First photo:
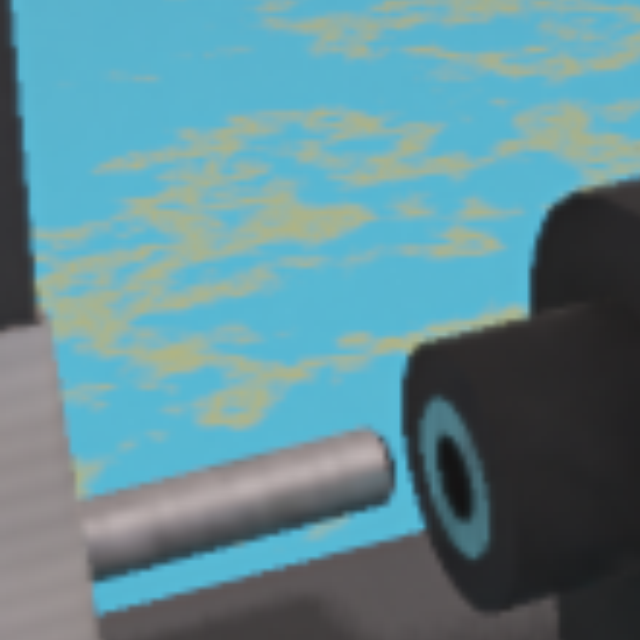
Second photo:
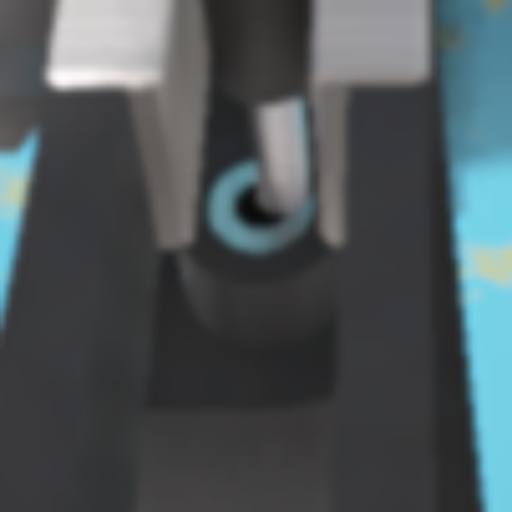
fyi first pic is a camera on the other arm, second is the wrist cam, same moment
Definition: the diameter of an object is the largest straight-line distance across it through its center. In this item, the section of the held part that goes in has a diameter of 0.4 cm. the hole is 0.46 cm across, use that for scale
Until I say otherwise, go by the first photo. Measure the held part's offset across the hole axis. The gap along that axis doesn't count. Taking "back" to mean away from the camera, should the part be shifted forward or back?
forward

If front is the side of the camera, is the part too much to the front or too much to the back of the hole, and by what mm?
Too much to the back, 2 mm.

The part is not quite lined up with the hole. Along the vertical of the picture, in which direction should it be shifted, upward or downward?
Downward

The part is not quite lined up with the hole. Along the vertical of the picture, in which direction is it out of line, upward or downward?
Upward
